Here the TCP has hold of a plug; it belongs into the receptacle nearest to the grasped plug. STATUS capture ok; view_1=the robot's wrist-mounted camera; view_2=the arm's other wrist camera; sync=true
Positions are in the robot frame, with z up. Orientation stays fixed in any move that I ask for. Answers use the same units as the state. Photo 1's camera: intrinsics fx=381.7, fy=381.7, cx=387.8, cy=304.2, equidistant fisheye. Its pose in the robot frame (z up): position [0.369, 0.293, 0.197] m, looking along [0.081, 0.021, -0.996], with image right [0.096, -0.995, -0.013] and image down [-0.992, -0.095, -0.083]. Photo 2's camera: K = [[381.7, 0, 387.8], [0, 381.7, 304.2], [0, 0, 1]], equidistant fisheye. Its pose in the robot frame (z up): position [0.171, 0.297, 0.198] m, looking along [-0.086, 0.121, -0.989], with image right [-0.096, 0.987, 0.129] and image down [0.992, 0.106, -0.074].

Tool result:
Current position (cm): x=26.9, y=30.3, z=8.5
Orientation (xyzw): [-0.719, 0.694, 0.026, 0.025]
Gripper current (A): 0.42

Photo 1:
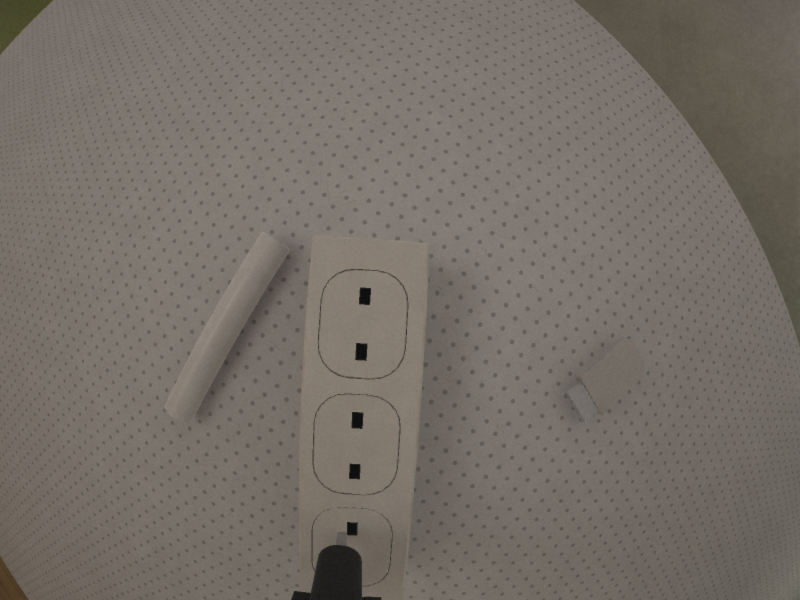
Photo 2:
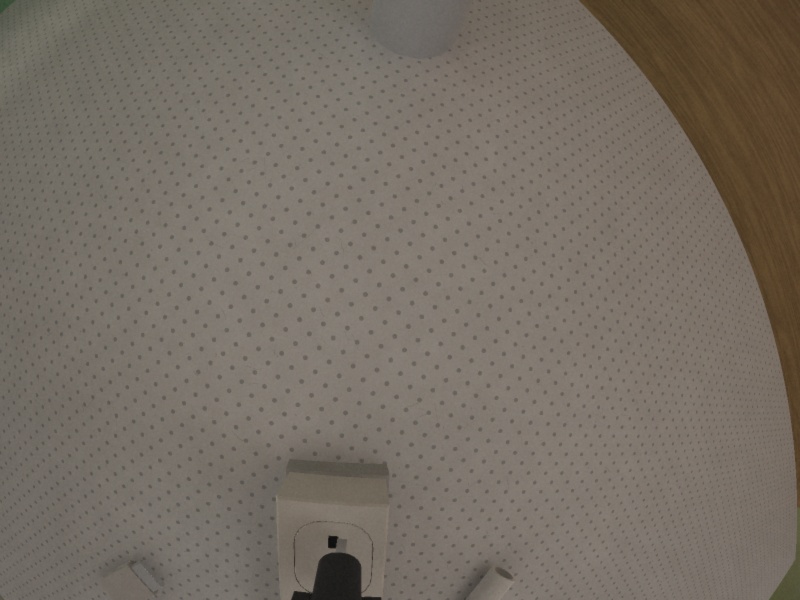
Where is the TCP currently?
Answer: x=26.9, y=30.3, z=8.5

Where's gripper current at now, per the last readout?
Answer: 0.42 A

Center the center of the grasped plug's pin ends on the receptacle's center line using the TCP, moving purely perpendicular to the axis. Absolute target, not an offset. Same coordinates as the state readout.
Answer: x=27.1, y=29.9, z=8.5
